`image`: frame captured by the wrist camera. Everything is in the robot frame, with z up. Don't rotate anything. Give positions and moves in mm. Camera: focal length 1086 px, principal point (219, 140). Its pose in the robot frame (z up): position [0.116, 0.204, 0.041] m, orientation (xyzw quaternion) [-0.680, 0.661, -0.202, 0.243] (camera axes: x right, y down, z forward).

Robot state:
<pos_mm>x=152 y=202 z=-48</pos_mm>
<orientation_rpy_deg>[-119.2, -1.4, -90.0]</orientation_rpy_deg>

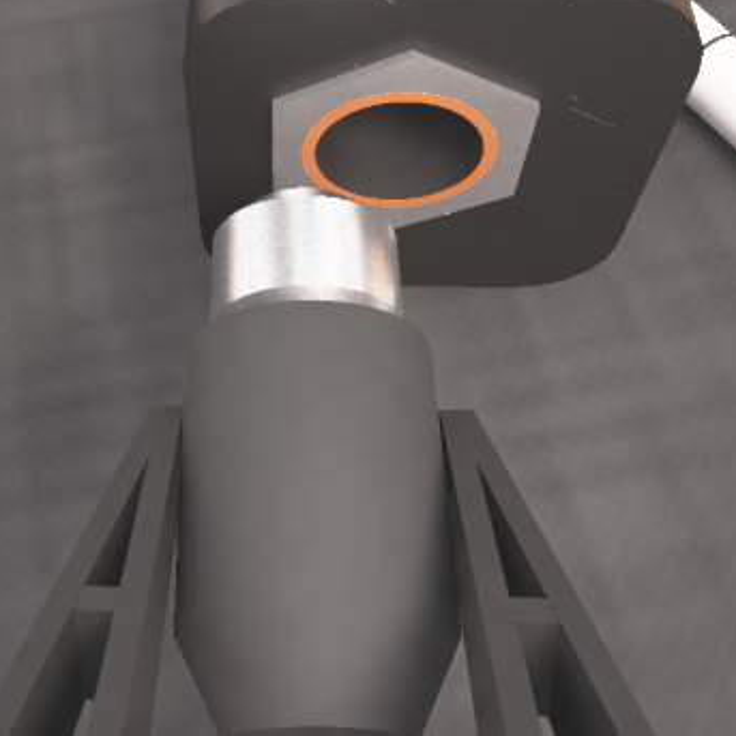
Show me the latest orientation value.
[-119.2, -1.4, -90.0]
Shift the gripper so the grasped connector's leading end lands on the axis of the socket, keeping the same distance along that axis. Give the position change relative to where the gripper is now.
x=0 y=-10 z=-4
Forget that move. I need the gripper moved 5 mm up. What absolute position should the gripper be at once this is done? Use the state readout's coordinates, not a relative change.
x=152 y=202 z=-43
